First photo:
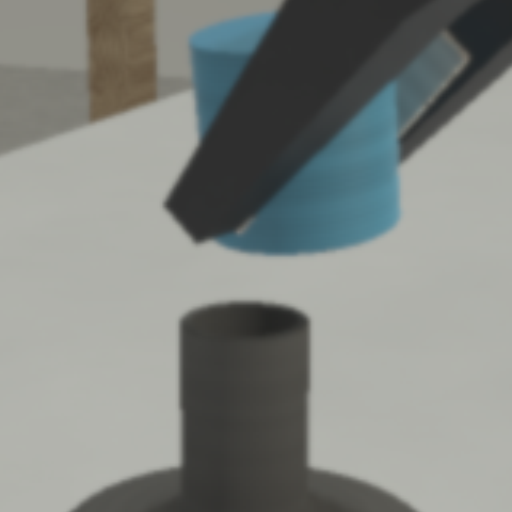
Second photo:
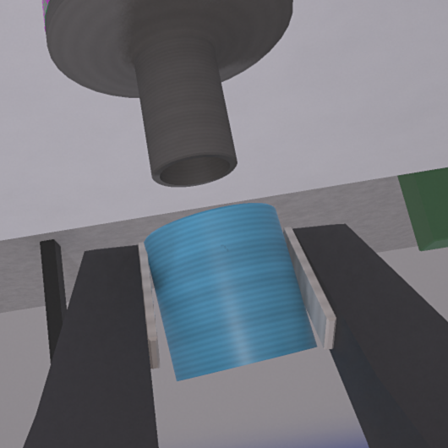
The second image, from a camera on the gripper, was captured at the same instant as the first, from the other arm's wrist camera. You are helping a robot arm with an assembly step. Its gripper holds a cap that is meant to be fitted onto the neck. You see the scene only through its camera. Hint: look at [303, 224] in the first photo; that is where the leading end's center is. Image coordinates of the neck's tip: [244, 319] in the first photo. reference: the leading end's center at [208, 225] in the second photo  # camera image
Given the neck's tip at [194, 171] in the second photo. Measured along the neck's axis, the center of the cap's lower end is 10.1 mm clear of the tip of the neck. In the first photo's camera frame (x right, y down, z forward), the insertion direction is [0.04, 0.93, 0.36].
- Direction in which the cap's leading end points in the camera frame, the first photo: [0.13, 0.91, 0.40]
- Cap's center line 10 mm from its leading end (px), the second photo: [229, 300]
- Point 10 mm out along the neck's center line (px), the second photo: [206, 237]
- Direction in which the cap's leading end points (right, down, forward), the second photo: [-0.23, -0.93, 0.27]
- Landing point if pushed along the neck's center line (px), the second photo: [196, 155]
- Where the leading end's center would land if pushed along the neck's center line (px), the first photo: [301, 329]

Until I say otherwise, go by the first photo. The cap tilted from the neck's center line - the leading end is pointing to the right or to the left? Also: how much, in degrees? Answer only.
Right, 5°

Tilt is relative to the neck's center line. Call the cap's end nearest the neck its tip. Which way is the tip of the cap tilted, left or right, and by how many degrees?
Right, 5 degrees

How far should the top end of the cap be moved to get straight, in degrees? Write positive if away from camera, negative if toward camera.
+3°

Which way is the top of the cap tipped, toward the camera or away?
toward

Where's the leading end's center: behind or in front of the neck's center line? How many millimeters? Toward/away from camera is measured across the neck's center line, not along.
In front, 2.9 mm

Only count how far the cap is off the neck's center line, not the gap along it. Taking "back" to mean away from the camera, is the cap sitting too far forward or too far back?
too far forward
